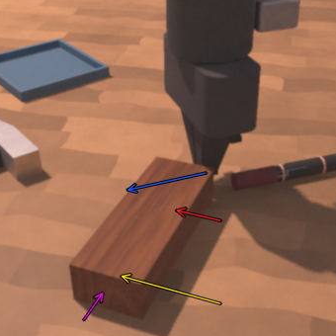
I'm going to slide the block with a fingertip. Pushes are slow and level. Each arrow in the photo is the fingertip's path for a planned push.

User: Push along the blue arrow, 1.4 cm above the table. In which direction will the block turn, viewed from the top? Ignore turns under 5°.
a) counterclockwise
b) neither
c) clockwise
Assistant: a
